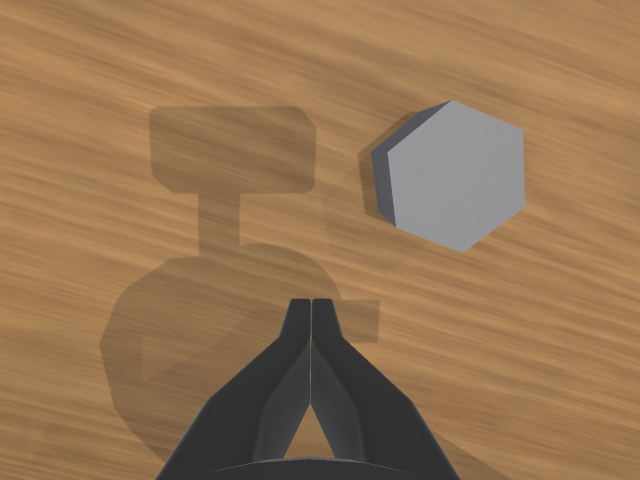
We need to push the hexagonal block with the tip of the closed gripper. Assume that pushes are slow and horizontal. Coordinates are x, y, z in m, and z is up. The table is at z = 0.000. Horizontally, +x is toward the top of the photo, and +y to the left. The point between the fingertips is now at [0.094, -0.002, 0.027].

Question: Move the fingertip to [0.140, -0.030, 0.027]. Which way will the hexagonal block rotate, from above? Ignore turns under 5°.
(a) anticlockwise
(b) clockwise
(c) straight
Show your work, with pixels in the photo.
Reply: The push goes from [311, 330] to [401, 195].
In the photo, it goes mostly up.
The center of mass is at [439, 176]. Projected to the push's height, it's at [452, 179].
The push's line passes left of the center of mass.
Pushing up, left of the center of mass, turns it clockwise.
Answer: b
